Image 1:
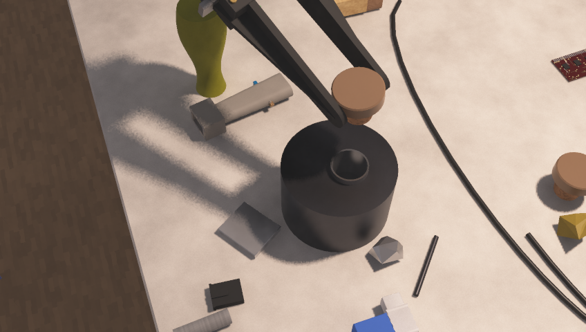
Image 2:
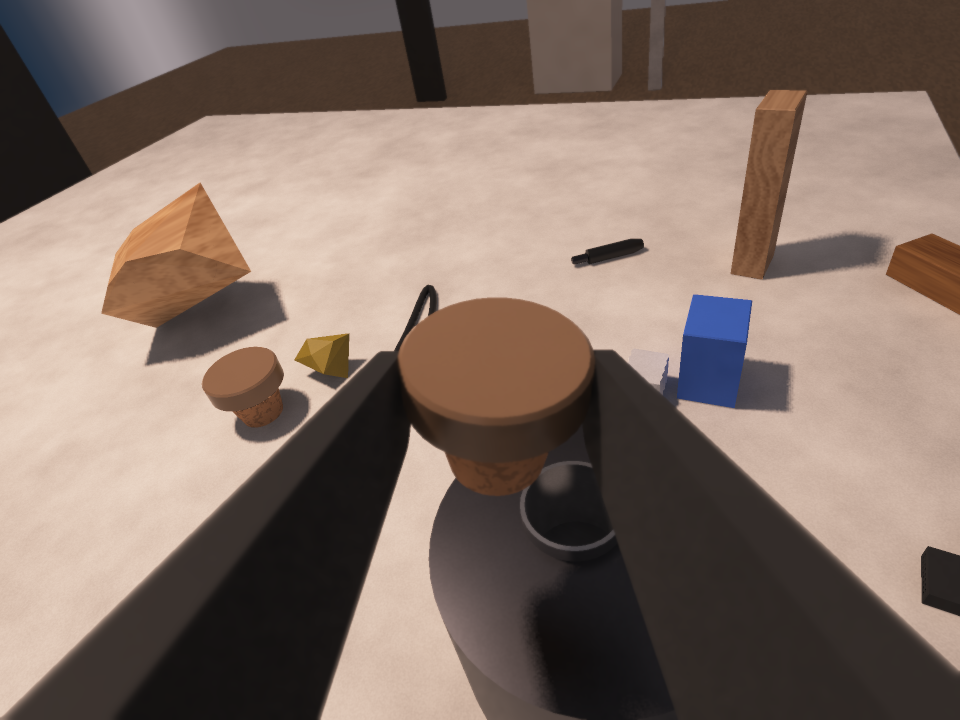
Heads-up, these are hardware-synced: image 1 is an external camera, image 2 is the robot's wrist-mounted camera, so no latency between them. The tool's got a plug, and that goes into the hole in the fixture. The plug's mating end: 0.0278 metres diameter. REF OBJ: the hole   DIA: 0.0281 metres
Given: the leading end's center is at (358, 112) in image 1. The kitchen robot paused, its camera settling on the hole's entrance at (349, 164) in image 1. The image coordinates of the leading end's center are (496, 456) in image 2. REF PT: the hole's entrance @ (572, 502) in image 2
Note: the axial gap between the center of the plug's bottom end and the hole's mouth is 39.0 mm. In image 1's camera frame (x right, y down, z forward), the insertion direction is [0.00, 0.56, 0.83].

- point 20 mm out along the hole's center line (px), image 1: (351, 149)
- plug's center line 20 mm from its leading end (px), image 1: (358, 97)
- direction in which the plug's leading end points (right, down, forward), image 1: [0.09, 0.48, 0.87]
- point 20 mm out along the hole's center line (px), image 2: (569, 458)
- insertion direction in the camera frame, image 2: [0.15, 0.75, 0.64]
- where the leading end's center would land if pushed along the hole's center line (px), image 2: (515, 546)
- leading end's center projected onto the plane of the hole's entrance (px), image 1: (353, 143)
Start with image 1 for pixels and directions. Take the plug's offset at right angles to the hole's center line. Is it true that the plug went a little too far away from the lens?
Yes
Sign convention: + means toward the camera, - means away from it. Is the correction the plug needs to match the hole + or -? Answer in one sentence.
The correction is +.
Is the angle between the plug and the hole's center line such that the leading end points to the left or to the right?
right
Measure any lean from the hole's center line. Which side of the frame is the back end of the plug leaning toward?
Left
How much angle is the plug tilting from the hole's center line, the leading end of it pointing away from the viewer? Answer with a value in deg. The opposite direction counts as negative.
6
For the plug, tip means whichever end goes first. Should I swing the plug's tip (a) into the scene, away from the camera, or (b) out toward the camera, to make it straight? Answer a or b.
b
